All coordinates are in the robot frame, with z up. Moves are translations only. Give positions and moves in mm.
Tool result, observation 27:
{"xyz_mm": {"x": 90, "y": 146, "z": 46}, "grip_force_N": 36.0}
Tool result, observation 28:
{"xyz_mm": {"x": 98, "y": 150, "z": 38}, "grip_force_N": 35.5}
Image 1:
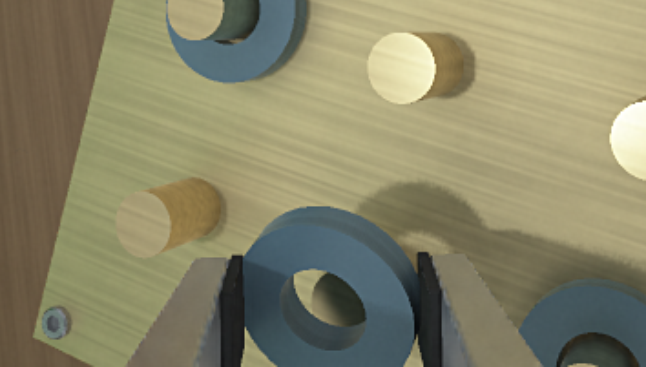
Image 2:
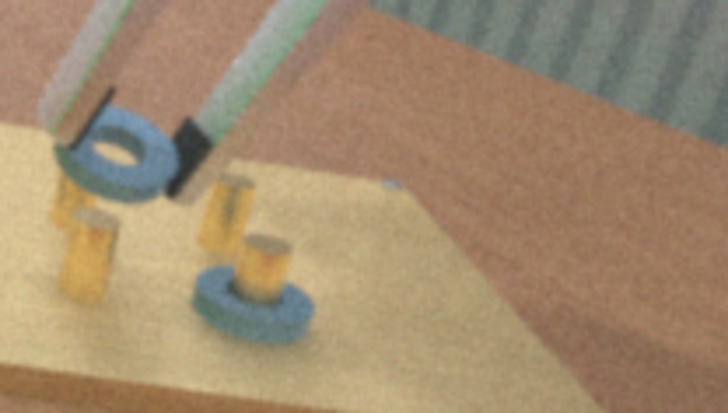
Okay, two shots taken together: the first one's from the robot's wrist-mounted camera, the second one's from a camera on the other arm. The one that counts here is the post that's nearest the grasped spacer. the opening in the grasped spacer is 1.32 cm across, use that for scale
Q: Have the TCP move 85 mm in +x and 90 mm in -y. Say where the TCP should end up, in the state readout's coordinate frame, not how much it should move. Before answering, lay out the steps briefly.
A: Now at {"x": 98, "y": 150, "z": 38}
Move by {"x": 85, "y": -90, "z": 0}
x: 98 + 85 = 183
y: 150 - 90 = 60
z: 38 + 0 = 38
=> {"x": 183, "y": 60, "z": 38}
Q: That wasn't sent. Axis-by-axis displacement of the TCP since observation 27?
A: {"x": 8, "y": 4, "z": -8}
